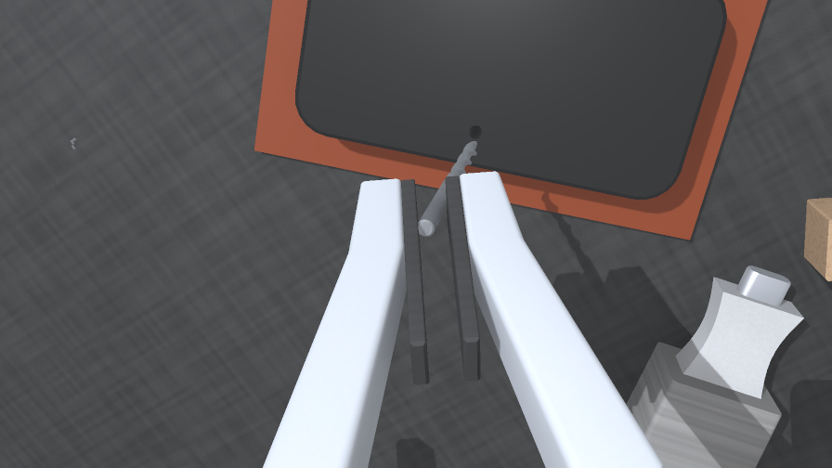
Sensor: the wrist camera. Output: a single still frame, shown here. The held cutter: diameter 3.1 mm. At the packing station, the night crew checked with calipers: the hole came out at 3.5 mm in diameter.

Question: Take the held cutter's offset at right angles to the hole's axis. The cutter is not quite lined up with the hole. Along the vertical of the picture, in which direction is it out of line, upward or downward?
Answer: Upward
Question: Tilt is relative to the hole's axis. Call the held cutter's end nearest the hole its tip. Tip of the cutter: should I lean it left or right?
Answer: Left.
